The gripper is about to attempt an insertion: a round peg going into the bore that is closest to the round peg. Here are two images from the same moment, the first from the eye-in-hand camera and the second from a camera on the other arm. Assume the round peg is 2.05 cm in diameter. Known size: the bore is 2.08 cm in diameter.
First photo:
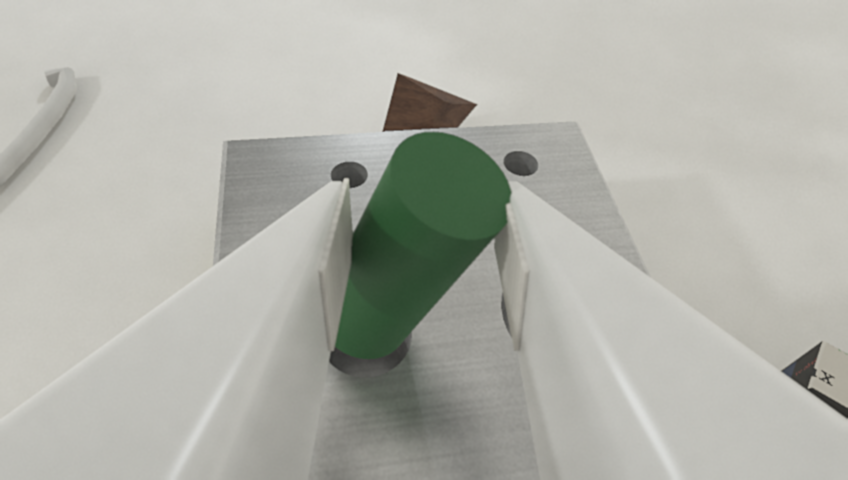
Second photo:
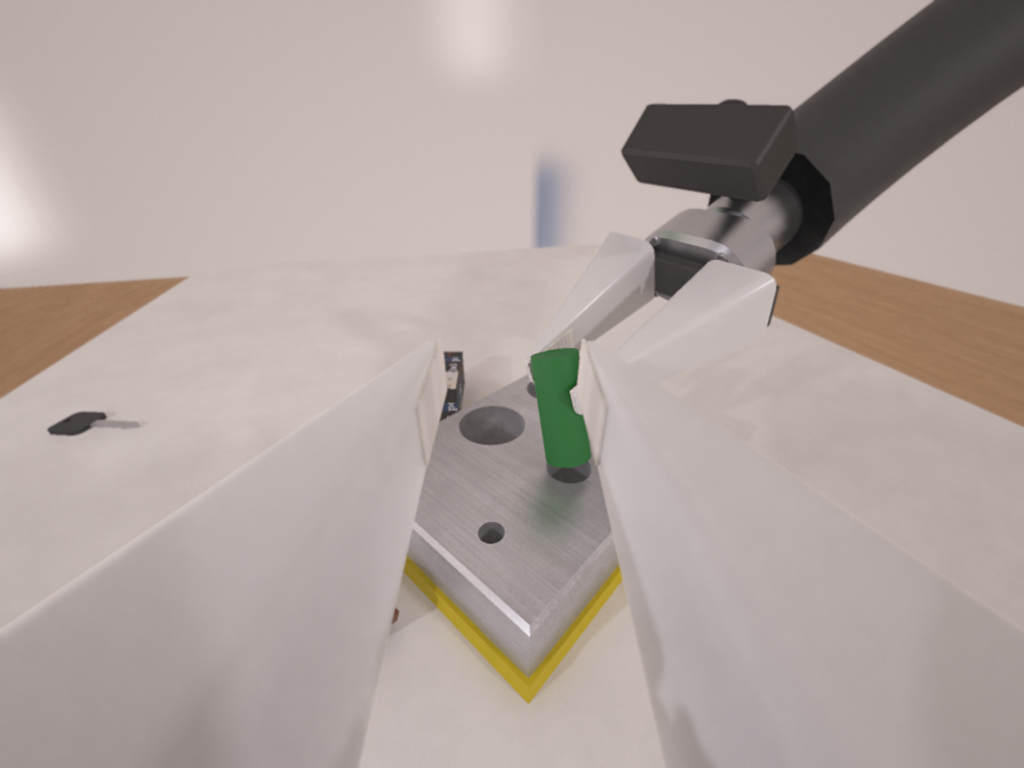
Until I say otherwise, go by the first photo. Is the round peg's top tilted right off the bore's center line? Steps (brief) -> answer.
Leading end at [364, 314]
30 mm back along its center line: [413, 242]
If it were straight, that would be at [361, 229]
The difference has a component of 51.0 px right
At about 5.69 px/mm, that's 51.0 / 5.69 = 9.0 mm
Its top leans asin(9.0 / 30) = 17° that way, so its leading end points left
Final answer: Yes
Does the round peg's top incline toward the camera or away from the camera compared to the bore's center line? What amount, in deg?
Toward, 4°
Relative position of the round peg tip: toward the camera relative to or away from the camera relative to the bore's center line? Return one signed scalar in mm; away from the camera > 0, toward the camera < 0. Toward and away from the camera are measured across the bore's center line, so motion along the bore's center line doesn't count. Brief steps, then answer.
The first photo: leading end at [364, 314], bore at [366, 334]
The second photo: leading end at [568, 457], bore at [568, 467]
Let g be the gap along the axis, d the offset away from the first photo's camera, and s the offset to the right in the first photo
s ≈ -0.2 mm
In the first photo it looks 4.3 mm out along the axis: 0.46 g + 0.89 d = 4.3
In the second photo it looks 4.5 mm out along the axis: 0.75 g - 0.53 d + 0.39 s = 4.5
Solving: g = 7.0 mm, d = 1.2 mm
Final answer: 1.2
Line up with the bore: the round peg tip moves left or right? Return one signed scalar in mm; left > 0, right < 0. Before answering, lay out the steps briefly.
Leading end at [364, 314], bore at [366, 334]
Gap along the axis ≈ 7.0 mm
Pushed straight in, it lands at [365, 329]
Its miss has a component of 0.9 px left
Scale that way ≈ 4.43 px/mm
Offset = 0.9 / 4.43 = 0.2 mm
Final answer: -0.2
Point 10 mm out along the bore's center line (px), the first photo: [365, 312]
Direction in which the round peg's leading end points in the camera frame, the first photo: [-0.37, 0.52, 0.77]
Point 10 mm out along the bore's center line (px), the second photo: [570, 450]
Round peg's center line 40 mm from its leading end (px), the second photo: [556, 371]
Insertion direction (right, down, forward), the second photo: [0.00, 0.86, 0.50]
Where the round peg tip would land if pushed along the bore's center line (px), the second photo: [567, 468]
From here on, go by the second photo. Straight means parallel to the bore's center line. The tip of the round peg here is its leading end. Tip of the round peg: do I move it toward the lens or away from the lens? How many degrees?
Away from the lens, 14°
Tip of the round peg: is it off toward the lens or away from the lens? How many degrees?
Toward the lens, 14°
